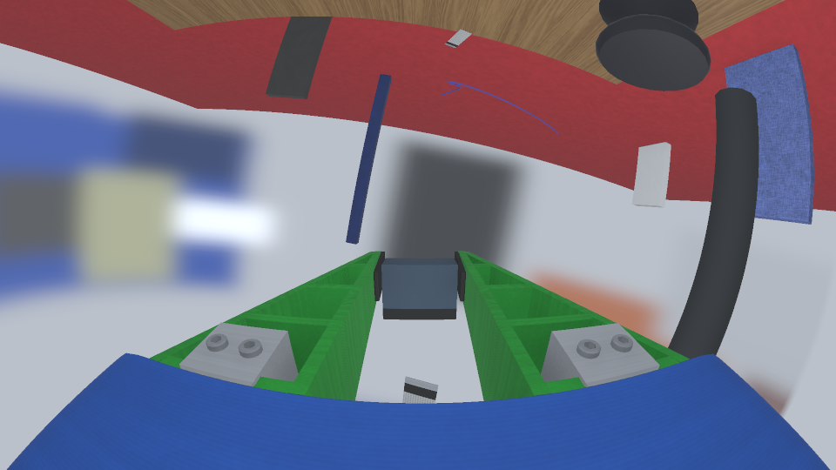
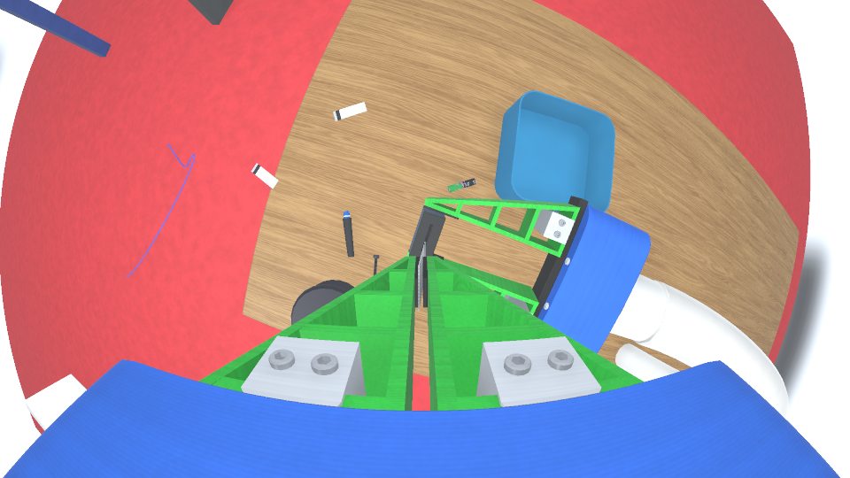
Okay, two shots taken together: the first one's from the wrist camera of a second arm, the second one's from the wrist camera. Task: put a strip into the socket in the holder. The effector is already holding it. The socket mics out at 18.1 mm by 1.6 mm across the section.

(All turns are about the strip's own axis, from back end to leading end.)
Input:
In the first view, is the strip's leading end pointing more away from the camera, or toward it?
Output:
toward

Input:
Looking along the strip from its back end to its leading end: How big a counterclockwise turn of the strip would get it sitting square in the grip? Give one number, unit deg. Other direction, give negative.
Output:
0
